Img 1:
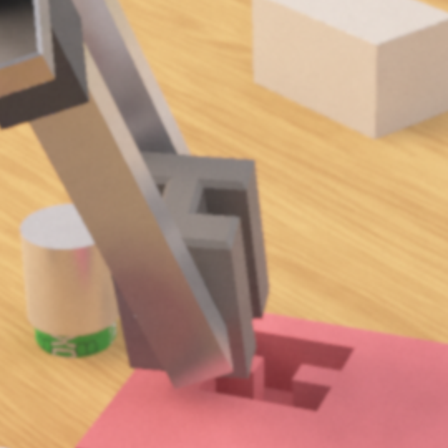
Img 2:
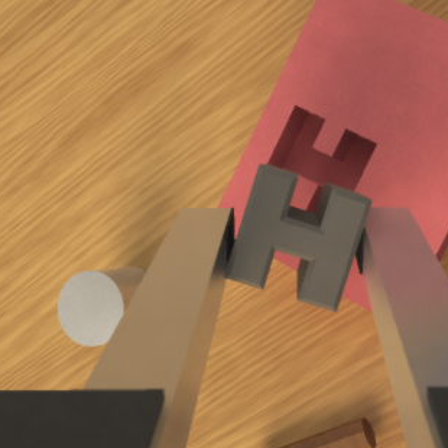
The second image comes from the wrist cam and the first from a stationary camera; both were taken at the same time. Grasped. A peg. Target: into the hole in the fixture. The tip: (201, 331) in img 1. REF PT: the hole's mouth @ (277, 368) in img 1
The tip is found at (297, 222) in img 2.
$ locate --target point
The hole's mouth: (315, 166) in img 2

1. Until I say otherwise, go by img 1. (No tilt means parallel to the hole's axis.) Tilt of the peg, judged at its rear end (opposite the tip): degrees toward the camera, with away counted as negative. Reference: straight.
17.1°

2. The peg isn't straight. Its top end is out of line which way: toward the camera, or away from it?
toward

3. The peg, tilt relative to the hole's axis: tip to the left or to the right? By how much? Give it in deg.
Right, 4.3 degrees

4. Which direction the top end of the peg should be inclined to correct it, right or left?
It should be inclined to the right.

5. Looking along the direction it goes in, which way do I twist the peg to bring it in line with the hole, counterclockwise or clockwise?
Twist it 8.6° clockwise.

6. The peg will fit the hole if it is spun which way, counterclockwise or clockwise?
clockwise

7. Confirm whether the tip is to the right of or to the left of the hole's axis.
Left

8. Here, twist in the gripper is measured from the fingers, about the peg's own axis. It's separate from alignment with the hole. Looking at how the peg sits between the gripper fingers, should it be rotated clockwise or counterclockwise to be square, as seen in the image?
Counterclockwise
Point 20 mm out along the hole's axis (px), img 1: (276, 290)
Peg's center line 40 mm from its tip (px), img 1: (181, 203)
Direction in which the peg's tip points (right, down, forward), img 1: [0.07, 0.69, 0.72]
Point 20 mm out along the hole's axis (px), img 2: (295, 159)
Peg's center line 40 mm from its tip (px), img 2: (297, 238)
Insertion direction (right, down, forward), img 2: [0.27, 0.04, 0.96]
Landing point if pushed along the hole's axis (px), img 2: (306, 222)
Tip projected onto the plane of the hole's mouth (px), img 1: (202, 367)
